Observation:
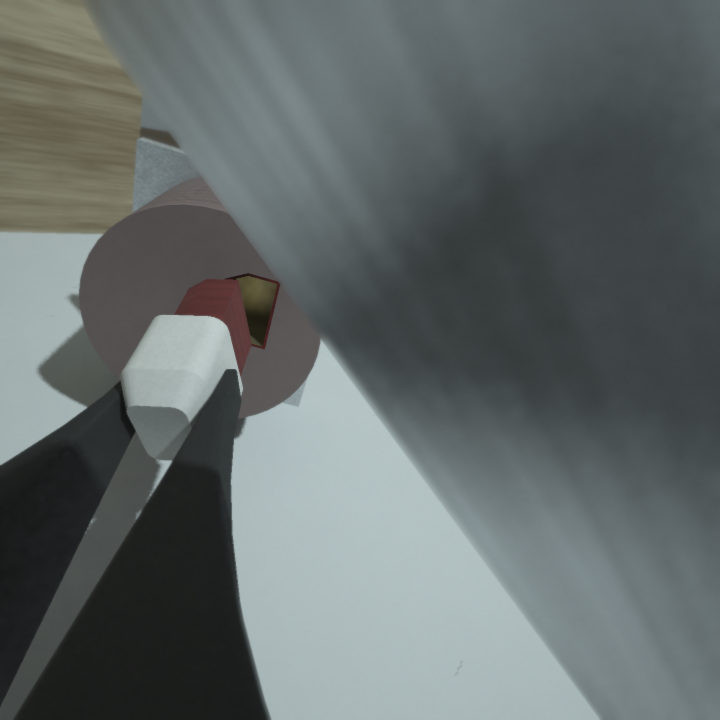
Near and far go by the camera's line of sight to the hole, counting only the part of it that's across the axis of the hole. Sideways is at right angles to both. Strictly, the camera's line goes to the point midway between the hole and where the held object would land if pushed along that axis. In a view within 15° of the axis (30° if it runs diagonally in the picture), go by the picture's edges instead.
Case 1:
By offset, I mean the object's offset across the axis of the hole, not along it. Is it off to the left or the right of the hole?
left

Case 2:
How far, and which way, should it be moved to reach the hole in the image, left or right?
6.0 mm right

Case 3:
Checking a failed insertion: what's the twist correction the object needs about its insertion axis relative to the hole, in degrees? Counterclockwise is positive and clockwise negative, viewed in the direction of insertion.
-17°

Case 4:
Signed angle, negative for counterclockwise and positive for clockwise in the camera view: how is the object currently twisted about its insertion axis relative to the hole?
-17°

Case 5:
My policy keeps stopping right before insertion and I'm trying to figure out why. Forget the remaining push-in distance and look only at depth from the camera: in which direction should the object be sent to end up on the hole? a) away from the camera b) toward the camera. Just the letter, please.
a

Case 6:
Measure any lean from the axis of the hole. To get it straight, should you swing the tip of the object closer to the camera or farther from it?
farther
